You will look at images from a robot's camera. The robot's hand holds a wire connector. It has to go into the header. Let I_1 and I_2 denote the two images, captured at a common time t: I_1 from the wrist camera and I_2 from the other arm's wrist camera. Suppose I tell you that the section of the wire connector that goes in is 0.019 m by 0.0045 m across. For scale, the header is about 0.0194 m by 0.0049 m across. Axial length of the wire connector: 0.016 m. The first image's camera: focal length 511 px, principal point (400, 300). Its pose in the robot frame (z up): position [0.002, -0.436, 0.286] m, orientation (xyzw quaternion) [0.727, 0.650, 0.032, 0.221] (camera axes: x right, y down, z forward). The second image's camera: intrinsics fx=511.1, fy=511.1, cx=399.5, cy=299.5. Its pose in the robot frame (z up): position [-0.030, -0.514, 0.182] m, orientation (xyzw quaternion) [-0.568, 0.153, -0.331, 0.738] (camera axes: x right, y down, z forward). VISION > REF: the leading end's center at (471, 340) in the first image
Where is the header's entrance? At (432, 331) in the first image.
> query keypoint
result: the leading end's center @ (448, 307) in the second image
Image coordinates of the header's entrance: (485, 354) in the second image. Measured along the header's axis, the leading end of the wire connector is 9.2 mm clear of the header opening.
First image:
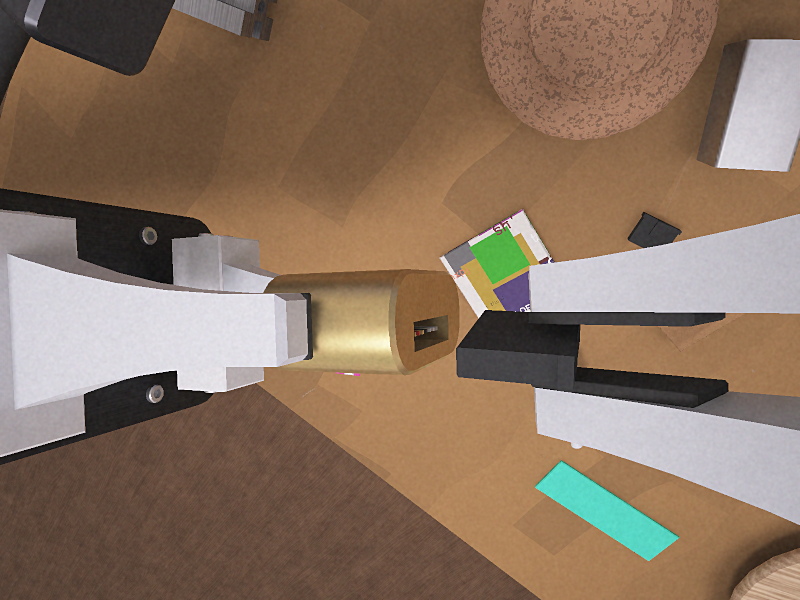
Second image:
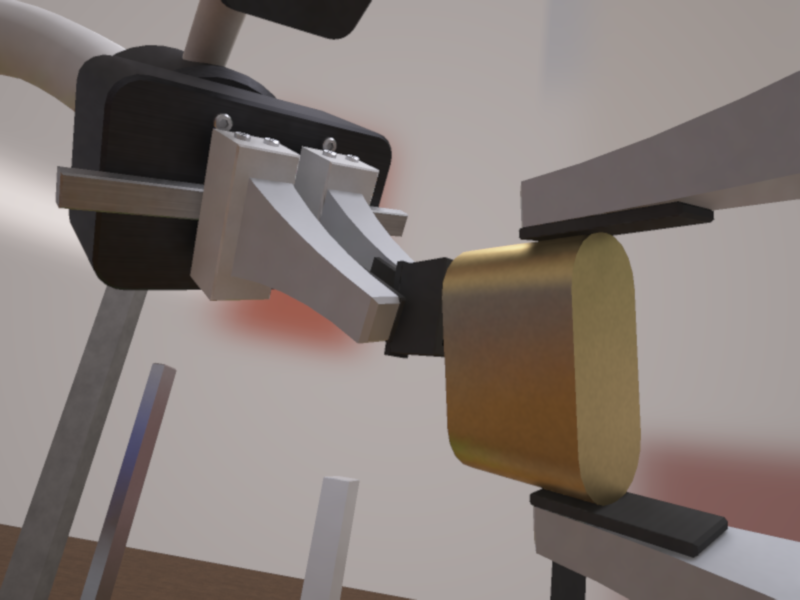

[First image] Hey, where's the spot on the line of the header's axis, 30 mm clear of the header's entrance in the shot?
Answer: (613, 332)

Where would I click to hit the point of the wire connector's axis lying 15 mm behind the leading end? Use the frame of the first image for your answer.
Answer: (571, 347)

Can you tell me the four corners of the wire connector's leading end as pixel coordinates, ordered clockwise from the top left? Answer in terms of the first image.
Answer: (483, 309), (484, 334), (456, 377), (455, 347)

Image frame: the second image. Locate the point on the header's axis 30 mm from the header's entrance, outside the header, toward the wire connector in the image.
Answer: (382, 347)

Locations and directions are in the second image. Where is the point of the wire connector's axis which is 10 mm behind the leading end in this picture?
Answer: (416, 308)

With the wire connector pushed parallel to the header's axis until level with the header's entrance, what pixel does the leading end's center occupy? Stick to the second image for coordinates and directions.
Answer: (485, 306)

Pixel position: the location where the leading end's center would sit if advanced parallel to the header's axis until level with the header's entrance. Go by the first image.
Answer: (416, 339)

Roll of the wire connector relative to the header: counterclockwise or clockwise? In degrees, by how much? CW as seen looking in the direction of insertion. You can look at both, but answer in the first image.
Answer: Counterclockwise, 13°

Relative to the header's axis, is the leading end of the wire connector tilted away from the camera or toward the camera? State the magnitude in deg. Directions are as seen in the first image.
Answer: Toward, 1°

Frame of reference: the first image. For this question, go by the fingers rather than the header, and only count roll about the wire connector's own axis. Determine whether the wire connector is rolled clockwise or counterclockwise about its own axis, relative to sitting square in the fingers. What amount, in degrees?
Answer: Counterclockwise, 13°

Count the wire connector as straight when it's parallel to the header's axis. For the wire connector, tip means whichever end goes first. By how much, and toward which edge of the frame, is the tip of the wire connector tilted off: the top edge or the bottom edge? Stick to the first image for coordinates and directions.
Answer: 3° toward the top edge

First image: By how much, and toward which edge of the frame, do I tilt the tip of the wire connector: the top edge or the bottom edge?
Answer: 3° toward the bottom edge

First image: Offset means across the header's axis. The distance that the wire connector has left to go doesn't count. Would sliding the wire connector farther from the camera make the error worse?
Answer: No

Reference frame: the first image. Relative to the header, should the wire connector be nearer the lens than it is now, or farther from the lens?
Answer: Farther
